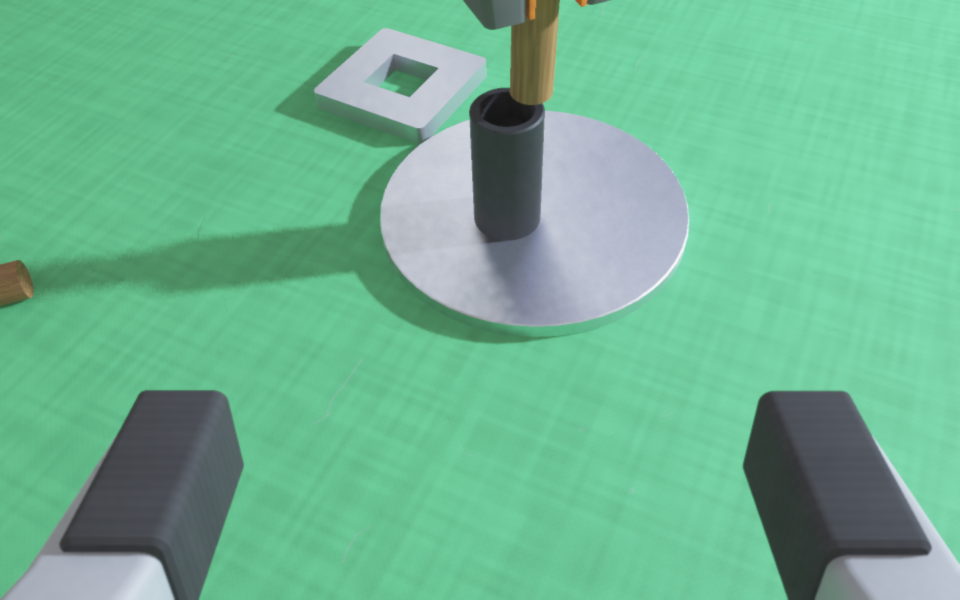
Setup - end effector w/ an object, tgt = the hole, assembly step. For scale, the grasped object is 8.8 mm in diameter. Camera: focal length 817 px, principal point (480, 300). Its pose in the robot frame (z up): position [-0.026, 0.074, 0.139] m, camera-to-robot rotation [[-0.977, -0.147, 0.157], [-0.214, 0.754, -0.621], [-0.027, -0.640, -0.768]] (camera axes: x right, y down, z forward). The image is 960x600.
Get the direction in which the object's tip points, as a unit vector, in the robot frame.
[0.02, -0.04, -1.00]
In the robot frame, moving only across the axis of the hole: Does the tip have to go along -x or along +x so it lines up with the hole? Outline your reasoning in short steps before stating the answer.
Move right ≈ -4.9 mm, along [-0.98, -0.18, 0.00]
Move to the far side ≈ -2.0 mm, along [0.18, -0.98, 0.00]
x: -4.9 × -0.98 + -2.0 × 0.18 = 4.4 mm
Final answer: +x
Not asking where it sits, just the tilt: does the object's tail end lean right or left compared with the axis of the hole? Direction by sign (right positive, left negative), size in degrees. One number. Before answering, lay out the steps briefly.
Tip at (531, 90)
20 mm back along its center line: (535, 2)
If it were straight, that would be at (533, 0)
The difference has a component of 2.0 px right
At about 5.42 px/mm, that's 2.0 / 5.42 = 0.4 mm
Its tail end leans asin(0.4 / 20) = 1° that way, so its tip points left
Final answer: 1
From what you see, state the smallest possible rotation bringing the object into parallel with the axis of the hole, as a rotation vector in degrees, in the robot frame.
[2, 1, 0]
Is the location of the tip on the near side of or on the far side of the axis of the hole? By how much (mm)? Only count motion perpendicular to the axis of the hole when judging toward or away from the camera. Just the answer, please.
far side, 2.0 mm
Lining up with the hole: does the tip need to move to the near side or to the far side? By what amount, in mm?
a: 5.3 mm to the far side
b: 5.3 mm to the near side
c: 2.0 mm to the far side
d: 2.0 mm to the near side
d
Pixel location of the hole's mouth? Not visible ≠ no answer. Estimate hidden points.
(506, 108)
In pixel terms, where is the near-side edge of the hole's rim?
(506, 126)
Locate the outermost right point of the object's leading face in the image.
(553, 91)
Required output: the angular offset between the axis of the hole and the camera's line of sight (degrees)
53 degrees
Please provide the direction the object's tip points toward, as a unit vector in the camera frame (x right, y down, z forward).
[0.01, 0.61, 0.79]
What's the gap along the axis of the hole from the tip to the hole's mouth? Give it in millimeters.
2.9 mm
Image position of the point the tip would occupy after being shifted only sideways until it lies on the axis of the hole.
(506, 97)
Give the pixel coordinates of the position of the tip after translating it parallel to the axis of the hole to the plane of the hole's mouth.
(531, 102)
